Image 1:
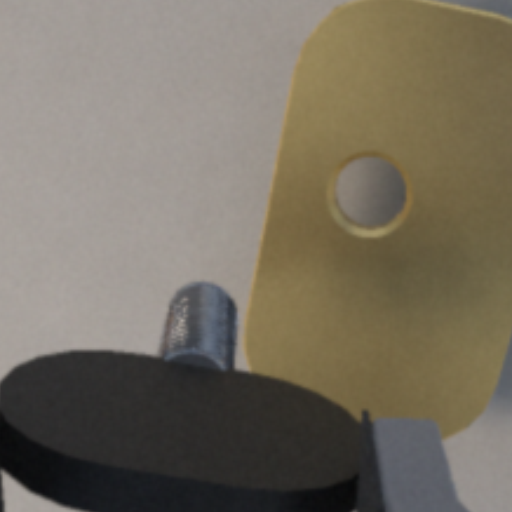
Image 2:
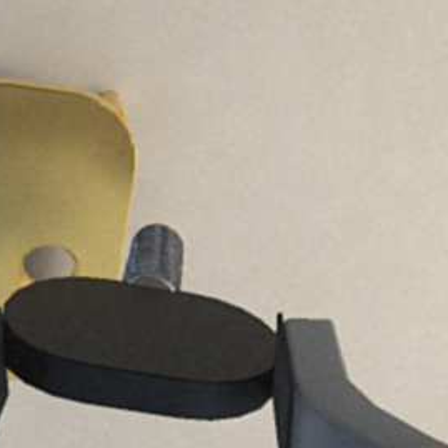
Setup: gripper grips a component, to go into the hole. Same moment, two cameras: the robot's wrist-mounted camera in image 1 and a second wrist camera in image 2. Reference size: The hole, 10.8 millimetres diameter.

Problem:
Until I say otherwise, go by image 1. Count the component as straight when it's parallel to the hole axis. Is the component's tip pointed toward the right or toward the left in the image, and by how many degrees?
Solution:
Toward the left, 10°

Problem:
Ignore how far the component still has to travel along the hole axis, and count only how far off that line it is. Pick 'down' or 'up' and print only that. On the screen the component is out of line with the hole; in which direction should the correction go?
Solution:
up

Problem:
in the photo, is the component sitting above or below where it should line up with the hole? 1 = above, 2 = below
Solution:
2

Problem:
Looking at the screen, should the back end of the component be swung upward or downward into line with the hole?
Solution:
upward

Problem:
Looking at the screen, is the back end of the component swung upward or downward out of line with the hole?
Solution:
downward

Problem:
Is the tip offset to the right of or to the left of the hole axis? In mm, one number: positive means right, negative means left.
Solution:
-20.6

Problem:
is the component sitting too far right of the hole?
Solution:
no
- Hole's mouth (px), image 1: (369,194)
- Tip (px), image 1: (203,314)
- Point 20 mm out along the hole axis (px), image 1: (354,222)
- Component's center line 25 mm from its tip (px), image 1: (191,388)
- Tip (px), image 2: (157,247)
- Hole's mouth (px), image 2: (49,270)
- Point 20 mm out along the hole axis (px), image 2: (50,318)
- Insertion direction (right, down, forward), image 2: [-0.16, -0.49, 0.85]
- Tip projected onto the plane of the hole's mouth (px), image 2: (145,204)
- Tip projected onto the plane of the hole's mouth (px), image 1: (233,277)

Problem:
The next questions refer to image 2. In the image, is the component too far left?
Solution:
No

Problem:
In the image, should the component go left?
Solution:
Yes

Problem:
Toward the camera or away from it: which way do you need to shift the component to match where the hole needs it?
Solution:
Away

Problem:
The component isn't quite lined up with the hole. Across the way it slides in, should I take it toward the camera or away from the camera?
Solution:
away
